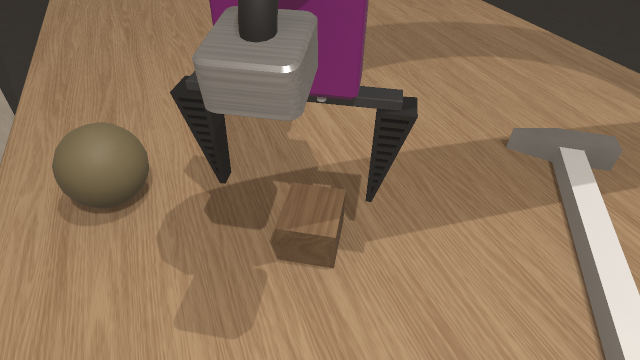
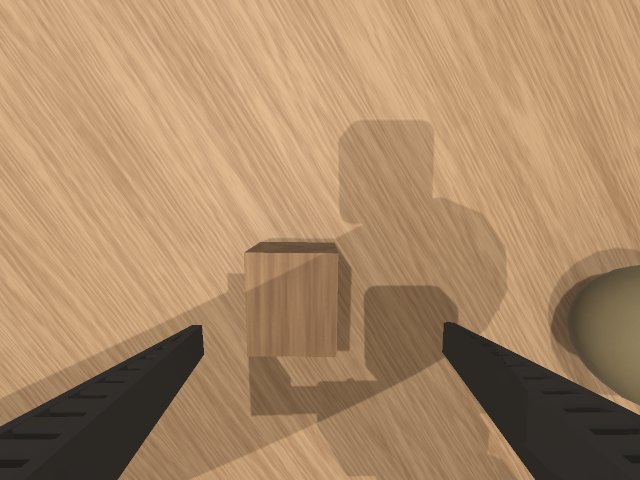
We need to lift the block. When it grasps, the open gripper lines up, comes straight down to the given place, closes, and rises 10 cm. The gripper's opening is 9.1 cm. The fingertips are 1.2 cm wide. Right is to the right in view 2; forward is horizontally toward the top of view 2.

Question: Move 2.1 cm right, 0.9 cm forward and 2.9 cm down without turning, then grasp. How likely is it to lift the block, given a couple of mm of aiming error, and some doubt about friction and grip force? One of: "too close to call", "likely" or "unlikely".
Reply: unlikely

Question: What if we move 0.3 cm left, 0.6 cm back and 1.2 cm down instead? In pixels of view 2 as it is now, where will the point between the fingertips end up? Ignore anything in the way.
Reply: (315, 336)

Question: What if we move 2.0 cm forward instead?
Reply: (322, 288)

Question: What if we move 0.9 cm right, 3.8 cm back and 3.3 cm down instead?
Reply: (340, 374)

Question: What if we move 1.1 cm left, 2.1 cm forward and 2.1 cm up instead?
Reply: (283, 307)
